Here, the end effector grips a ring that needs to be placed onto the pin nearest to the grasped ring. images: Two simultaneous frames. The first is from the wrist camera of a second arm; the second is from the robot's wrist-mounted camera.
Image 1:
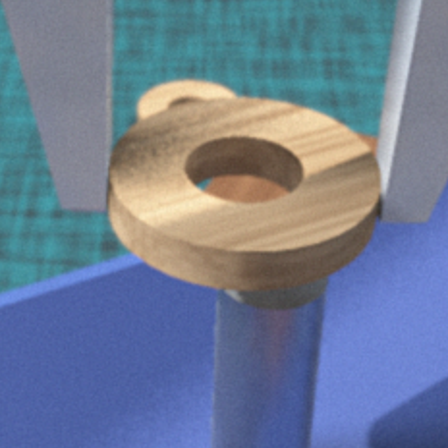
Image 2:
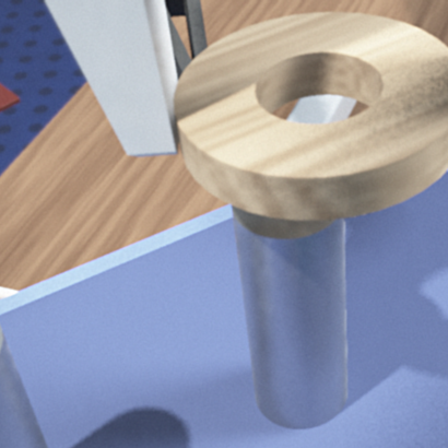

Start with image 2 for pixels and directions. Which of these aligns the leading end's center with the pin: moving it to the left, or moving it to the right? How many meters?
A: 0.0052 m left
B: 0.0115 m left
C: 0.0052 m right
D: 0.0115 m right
A
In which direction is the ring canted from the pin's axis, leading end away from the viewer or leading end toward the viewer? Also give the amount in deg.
Toward, 1°
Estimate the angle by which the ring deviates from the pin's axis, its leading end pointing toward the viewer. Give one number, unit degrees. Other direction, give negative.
1
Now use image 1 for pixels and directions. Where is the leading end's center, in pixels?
(240, 208)
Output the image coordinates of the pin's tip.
(272, 275)
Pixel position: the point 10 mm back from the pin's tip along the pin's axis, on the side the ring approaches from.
(277, 220)
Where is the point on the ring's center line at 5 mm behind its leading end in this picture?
(243, 179)
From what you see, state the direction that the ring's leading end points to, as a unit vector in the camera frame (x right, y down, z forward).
[0.01, 0.77, 0.64]
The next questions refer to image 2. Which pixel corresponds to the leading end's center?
(321, 130)
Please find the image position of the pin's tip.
(287, 201)
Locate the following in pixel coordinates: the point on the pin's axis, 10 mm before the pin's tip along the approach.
(283, 144)
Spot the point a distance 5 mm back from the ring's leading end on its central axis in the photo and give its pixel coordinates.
(319, 98)
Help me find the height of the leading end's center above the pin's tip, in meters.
0.0119 m
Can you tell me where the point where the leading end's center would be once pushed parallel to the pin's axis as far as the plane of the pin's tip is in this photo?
(324, 199)
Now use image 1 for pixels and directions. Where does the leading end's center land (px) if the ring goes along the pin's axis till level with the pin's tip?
(237, 274)
